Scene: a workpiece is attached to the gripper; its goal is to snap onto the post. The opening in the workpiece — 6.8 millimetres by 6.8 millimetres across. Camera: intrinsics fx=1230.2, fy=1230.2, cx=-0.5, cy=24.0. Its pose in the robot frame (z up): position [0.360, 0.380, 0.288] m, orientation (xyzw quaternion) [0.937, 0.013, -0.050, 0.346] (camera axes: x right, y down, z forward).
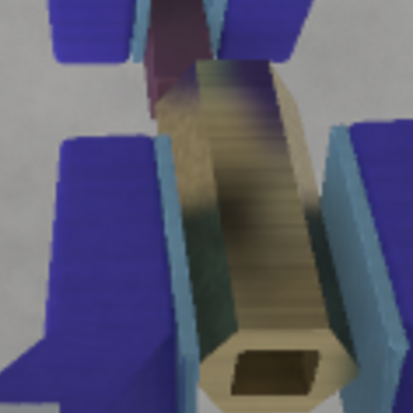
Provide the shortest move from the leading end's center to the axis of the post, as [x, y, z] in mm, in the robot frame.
[-4.2, 0.0, 0.4]
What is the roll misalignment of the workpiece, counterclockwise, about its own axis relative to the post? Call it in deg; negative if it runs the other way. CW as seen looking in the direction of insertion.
1
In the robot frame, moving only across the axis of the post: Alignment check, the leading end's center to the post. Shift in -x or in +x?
-x
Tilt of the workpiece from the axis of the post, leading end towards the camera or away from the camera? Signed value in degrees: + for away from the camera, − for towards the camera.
0
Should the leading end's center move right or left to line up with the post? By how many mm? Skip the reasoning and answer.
left, 4.1 mm
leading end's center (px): x=225, y=102
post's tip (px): x=183, y=101
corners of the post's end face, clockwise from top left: x=154, y=79, x=218, y=78, x=211, y=122, x=150, y=122
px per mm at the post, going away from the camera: 6.8
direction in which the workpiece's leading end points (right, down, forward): [0.01, -0.67, 0.74]
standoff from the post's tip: 0.2 mm
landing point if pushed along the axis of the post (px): x=225, y=100
